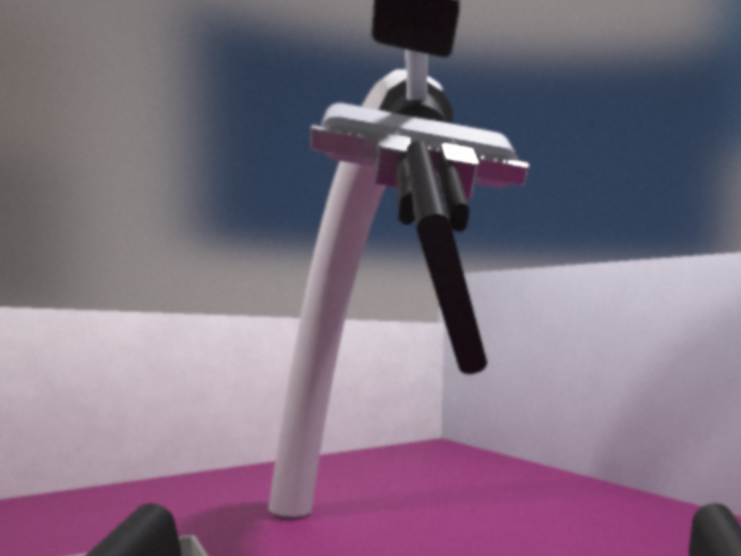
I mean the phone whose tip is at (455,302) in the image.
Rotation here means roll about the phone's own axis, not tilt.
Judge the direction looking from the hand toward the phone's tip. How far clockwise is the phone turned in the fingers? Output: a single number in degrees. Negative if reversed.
24
